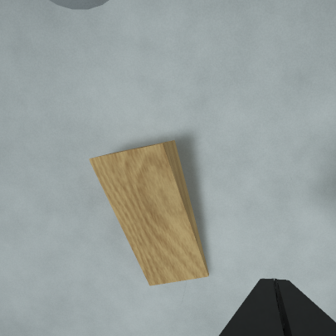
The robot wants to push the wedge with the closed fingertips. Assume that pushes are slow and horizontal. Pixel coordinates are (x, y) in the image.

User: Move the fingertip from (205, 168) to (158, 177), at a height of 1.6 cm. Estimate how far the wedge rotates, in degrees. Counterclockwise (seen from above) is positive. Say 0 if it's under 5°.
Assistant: 15
